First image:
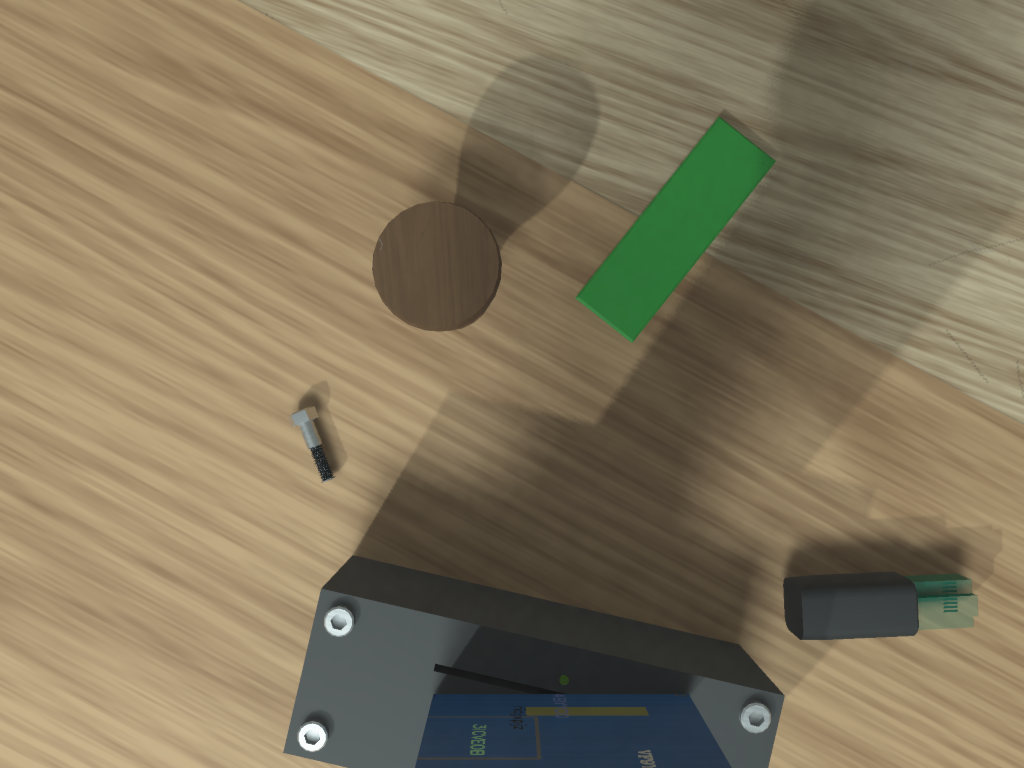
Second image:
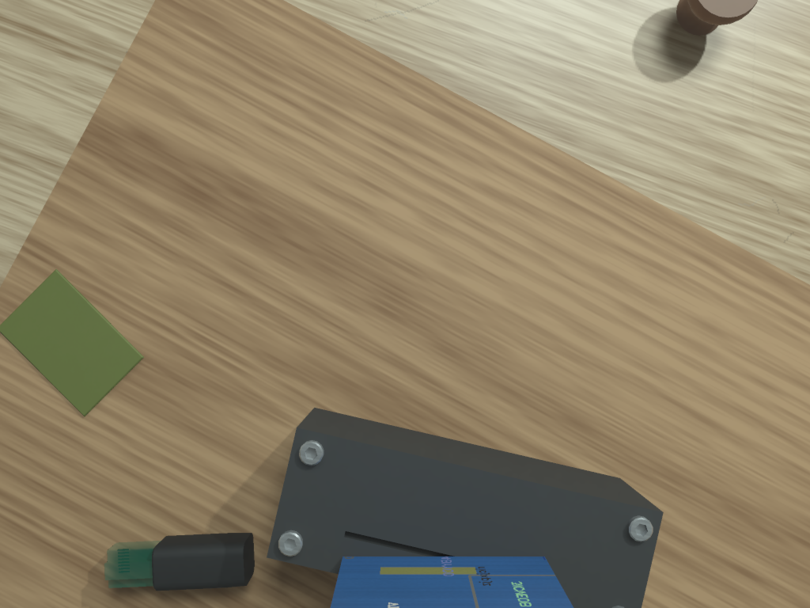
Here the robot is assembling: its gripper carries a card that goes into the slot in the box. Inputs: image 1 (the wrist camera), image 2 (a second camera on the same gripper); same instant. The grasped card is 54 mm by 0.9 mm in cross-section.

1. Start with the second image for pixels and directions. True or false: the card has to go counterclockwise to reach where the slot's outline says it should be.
False.
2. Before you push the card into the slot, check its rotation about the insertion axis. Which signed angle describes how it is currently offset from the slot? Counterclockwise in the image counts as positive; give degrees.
+13.0°
